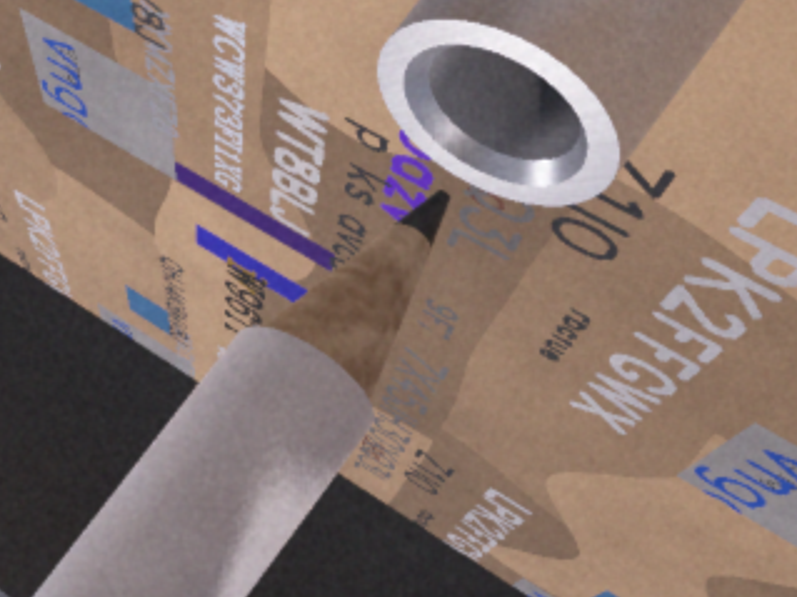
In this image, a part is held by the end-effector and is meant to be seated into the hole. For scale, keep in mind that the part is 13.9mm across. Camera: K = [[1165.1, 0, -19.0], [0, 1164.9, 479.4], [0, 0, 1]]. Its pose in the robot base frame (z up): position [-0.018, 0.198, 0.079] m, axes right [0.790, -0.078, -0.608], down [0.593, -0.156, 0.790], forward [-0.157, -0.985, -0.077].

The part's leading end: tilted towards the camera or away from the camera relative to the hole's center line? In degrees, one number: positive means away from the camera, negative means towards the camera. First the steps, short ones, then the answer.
If it were straight, the part would be seen about 62° from end-on
It's seen about 57° from end-on
Its back end leans 62 - 57 = 5° towards the camera, so its leading end points away from the camera
Final answer: 5
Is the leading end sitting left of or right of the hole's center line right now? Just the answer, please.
right
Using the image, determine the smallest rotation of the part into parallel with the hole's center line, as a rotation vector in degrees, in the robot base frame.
[6, 0, 0]
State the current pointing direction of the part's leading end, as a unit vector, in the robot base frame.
[0.01, -0.10, -1.00]
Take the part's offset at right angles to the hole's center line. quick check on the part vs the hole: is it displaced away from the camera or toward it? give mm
toward the camera, 1.7 mm
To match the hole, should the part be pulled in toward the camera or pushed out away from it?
Pushed out
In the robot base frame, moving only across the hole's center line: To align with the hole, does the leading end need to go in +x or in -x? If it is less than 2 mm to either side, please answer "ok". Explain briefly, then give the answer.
Move right ≈ -0.7 mm, along [1.00, 0.01, 0.00]
Move away from the camera ≈ 1.7 mm, along [0.01, -1.00, 0.00]
x: -0.7 × 1.0 + 1.7 × 0.01 = -0.7 mm
Final answer: ok
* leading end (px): [443, 195]
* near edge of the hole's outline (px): [521, 77]
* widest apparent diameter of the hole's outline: 165 px
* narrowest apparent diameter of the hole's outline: 94 px
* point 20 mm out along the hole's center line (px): [364, 287]
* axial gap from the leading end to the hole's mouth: 9.6 mm
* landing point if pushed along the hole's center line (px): [504, 113]
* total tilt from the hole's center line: 6°
